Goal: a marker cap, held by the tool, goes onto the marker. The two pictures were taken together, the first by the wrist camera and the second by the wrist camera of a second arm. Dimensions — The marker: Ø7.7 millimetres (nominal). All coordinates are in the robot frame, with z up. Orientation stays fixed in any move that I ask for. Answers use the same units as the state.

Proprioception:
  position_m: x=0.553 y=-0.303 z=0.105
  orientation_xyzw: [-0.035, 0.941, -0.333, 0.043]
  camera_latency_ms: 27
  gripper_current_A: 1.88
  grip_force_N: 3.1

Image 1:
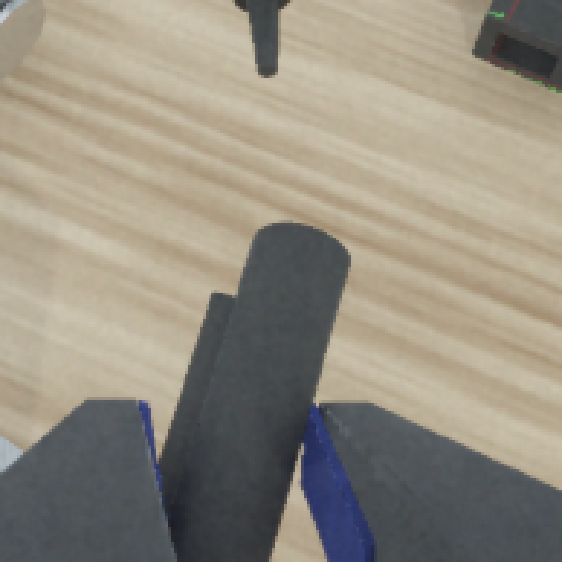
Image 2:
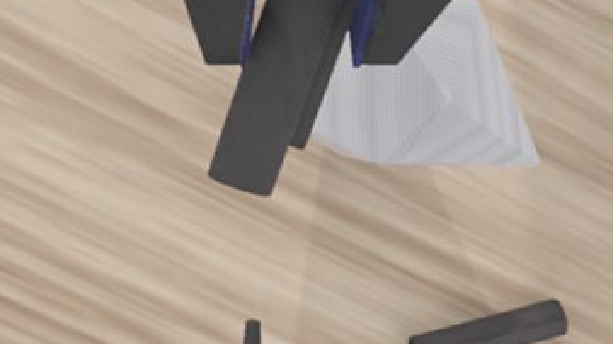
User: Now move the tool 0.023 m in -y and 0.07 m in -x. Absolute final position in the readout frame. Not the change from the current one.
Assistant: x=0.483 y=-0.326 z=0.105

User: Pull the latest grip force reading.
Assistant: 3.1 N
